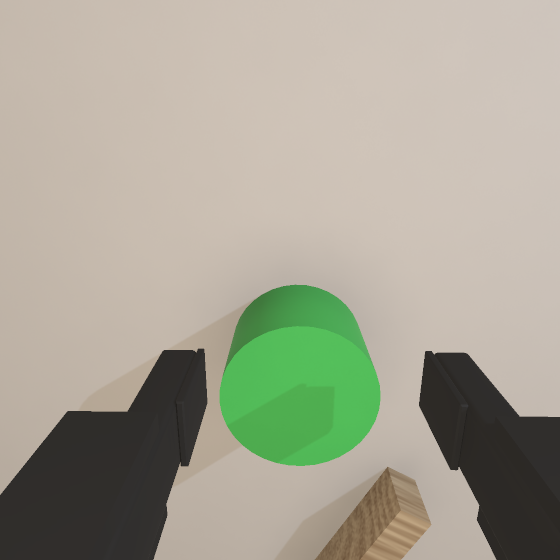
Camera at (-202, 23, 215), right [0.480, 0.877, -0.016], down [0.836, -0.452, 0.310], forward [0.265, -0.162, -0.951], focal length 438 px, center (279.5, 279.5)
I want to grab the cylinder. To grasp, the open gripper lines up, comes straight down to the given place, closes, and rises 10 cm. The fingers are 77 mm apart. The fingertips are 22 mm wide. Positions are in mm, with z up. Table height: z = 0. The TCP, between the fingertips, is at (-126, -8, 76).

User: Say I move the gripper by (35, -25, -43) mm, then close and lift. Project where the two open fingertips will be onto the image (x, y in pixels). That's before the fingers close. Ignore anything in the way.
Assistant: (216, 407) and (376, 409)

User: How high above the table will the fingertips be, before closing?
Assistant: 33 mm

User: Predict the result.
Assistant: It's held firmly, and lifts cleanly.
